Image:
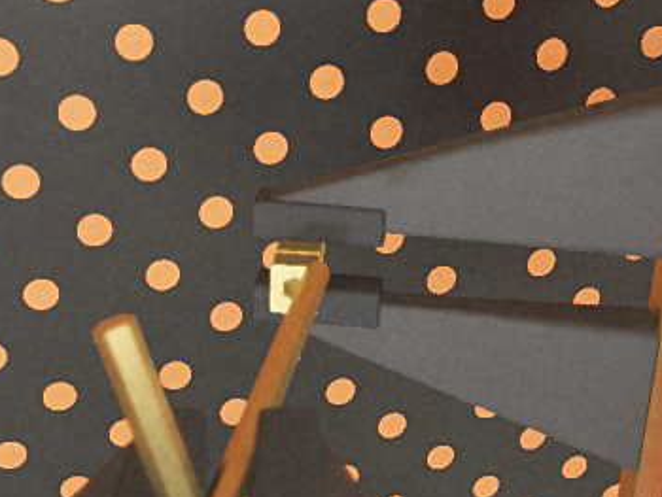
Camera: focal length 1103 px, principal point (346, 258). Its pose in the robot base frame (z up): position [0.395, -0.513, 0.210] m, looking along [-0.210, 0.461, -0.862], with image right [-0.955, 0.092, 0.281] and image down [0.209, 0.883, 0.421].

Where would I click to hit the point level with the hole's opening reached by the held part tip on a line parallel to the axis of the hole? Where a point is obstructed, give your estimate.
(322, 242)
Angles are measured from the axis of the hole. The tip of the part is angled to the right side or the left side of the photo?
It is angled to the right side.
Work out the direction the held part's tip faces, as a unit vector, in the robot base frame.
[-0.40, 0.11, -0.91]
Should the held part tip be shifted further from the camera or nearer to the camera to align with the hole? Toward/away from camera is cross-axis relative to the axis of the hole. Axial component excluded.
Further
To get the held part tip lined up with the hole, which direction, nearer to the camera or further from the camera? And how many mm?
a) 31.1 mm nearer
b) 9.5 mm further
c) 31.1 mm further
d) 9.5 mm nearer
b
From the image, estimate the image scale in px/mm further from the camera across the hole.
5.3
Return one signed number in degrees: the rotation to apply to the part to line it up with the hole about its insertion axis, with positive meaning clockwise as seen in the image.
18
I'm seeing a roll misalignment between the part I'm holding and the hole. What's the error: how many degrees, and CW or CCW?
18° CCW
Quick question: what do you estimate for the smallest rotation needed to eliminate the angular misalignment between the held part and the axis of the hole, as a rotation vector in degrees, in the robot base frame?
[-1, -6, 0]
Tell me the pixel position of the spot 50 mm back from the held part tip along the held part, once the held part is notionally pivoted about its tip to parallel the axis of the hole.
(294, 438)
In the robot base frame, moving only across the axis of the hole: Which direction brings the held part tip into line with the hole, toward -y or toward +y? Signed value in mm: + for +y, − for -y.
8.3
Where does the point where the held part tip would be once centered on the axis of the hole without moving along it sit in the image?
(288, 321)
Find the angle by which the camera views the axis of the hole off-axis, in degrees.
24°
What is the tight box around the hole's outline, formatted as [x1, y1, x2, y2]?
[283, 278, 305, 300]
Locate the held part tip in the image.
(318, 271)
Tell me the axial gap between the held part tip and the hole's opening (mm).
12.4 mm
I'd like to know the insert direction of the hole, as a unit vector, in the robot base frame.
[-0.30, 0.09, -0.95]
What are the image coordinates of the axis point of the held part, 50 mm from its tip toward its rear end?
(251, 434)
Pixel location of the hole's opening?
(294, 289)
